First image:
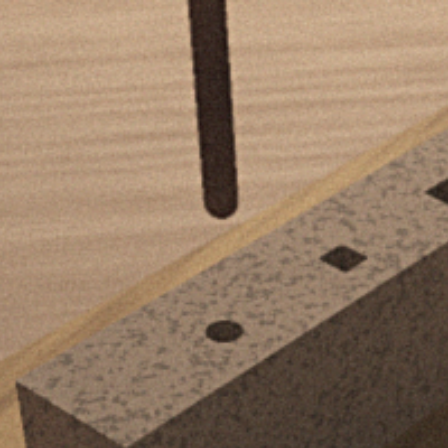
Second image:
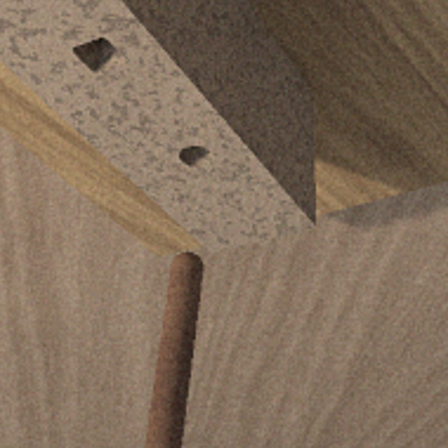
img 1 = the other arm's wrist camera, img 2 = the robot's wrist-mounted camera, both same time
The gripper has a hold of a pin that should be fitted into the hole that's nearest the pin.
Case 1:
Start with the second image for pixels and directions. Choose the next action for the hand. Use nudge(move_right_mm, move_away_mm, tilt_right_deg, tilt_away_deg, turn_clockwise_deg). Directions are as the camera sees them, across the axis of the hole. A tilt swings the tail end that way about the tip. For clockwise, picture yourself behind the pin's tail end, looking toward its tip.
nudge(0.0, 0.5, 3, -1, 0)
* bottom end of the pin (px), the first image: (222, 216)
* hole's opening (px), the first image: (224, 331)
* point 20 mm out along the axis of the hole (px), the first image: (217, 205)
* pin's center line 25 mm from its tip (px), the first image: (209, 32)
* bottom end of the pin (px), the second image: (189, 254)
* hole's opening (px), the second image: (196, 156)
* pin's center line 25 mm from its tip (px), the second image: (167, 417)
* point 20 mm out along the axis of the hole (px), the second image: (188, 266)
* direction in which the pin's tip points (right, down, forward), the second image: [0.00, -0.83, 0.55]
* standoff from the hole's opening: 18 mm
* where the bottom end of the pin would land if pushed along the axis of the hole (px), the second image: (196, 154)
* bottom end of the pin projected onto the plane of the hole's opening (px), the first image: (228, 331)

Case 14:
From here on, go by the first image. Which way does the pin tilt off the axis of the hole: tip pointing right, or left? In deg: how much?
right, 1°
